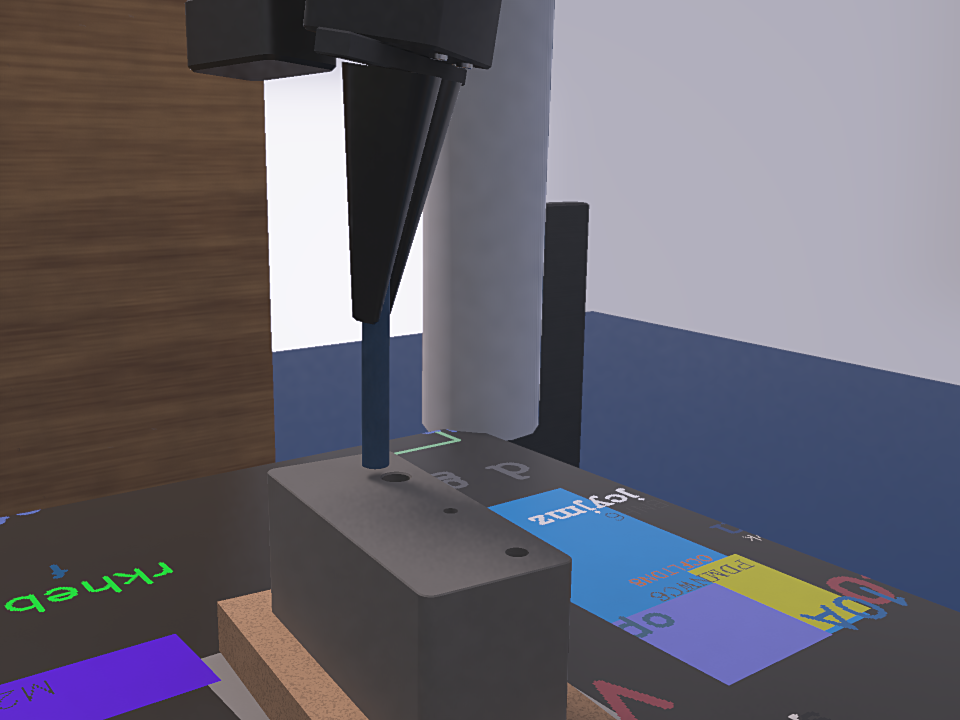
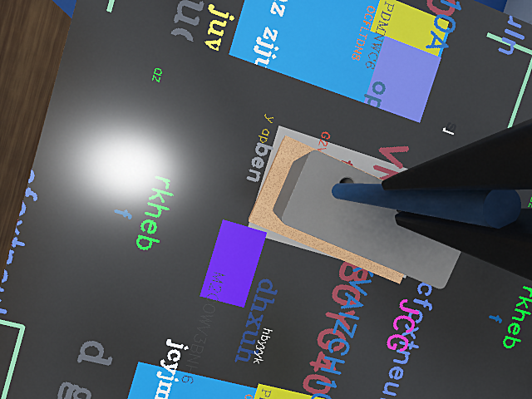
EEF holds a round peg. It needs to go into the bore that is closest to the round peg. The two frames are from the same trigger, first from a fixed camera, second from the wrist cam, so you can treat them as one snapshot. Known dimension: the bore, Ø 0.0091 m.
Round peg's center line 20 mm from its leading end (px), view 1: [375, 405]
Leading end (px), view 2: [339, 191]
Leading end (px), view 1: [375, 464]
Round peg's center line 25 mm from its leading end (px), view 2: [363, 193]
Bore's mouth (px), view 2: [347, 185]
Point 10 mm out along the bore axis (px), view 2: [355, 185]
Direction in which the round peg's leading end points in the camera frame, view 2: [-0.10, -0.08, 0.99]
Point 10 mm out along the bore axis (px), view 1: [395, 447]
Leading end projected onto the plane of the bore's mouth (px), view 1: [375, 475]
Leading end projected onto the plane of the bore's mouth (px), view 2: [336, 190]
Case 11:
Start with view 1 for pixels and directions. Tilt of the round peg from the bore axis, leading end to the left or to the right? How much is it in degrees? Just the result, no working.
0 degrees
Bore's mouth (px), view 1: [396, 476]
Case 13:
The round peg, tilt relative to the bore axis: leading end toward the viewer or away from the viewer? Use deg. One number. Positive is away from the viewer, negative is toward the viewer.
2
